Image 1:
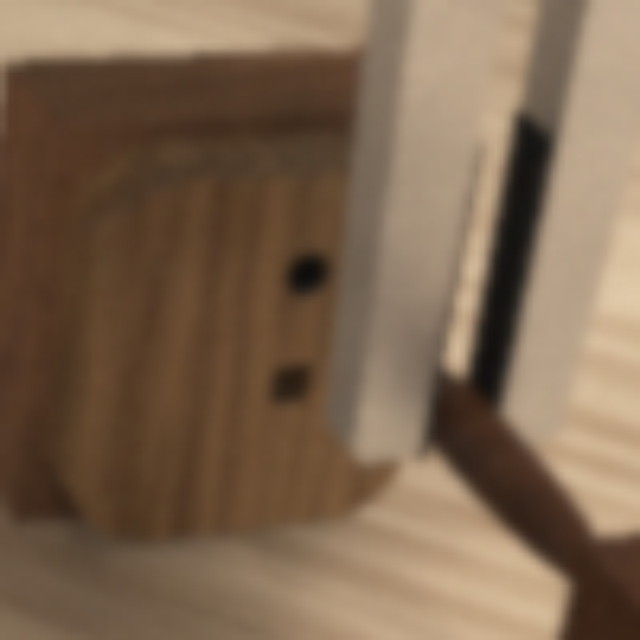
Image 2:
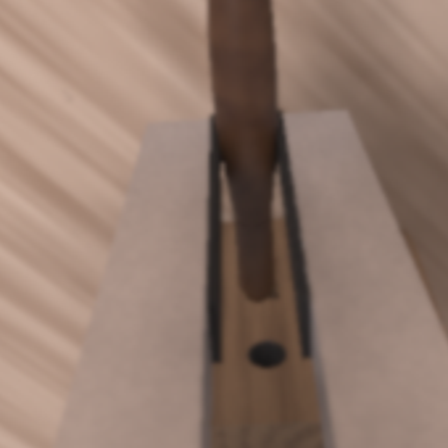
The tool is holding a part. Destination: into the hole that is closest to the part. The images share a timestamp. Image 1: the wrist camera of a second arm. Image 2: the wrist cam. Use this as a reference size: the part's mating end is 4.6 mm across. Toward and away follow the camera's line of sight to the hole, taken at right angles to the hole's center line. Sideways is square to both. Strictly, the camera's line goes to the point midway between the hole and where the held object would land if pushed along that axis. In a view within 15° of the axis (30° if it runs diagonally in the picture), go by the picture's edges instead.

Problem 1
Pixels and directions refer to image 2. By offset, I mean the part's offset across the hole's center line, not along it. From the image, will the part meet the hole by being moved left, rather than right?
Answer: No
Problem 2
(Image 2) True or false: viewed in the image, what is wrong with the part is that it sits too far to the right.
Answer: False
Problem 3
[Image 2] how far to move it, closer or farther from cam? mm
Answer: farther, 1 mm
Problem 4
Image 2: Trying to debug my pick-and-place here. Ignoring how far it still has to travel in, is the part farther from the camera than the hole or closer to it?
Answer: Closer
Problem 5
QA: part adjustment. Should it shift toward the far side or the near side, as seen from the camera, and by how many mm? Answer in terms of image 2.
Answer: Far side, 1 mm
